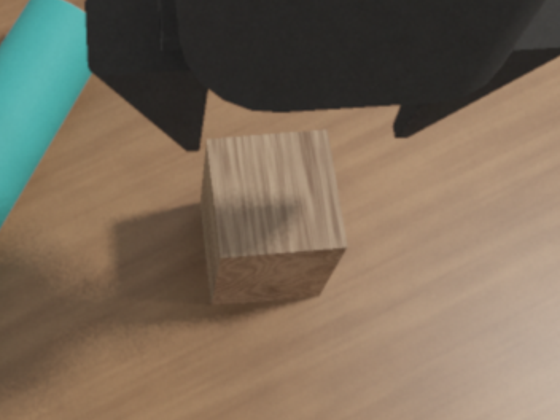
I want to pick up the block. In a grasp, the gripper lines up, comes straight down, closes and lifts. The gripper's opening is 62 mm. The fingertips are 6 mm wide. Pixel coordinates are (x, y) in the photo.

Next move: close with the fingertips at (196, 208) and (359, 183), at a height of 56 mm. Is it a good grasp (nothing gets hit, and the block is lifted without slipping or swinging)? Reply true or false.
true
